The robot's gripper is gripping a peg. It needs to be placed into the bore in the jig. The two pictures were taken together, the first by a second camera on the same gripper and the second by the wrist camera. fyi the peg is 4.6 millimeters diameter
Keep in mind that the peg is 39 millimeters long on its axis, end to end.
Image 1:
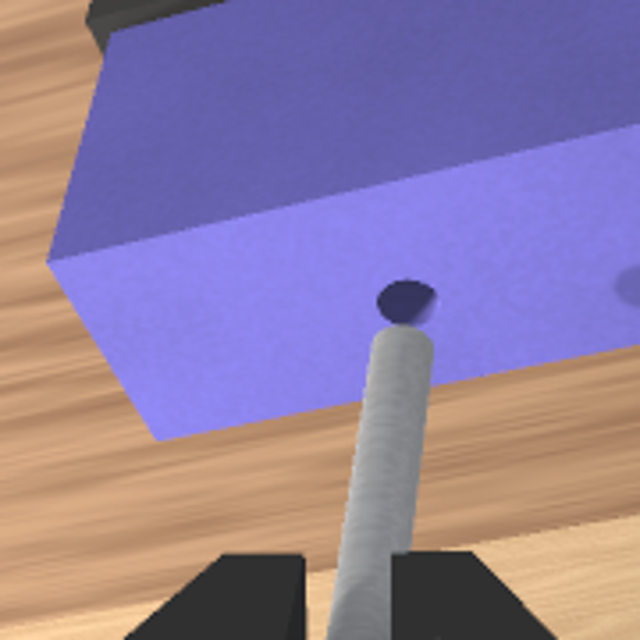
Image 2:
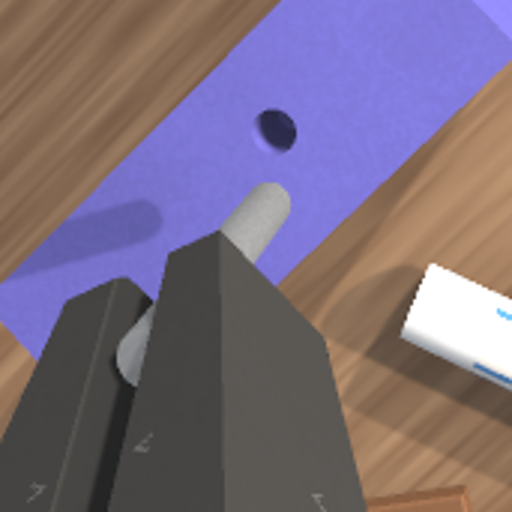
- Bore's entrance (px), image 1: [408, 303]
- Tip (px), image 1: [403, 348]
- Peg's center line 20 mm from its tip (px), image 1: [373, 562]
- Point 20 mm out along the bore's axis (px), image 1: [400, 493]
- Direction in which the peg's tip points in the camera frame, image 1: [0.10, -0.69, 0.72]
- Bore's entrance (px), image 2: [274, 131]
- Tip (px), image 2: [269, 204]
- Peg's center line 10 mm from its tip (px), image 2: [245, 234]
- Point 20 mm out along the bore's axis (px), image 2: [215, 186]
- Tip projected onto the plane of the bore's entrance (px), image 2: [296, 174]
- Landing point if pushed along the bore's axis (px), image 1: [407, 254]
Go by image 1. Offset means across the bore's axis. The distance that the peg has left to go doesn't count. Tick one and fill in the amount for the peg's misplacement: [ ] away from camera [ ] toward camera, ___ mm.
Toward camera, 5.2 mm
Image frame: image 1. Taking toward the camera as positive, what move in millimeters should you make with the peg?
-5.2 mm
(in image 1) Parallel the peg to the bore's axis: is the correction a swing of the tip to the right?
No
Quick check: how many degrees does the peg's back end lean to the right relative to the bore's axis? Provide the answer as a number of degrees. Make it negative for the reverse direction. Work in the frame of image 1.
-4
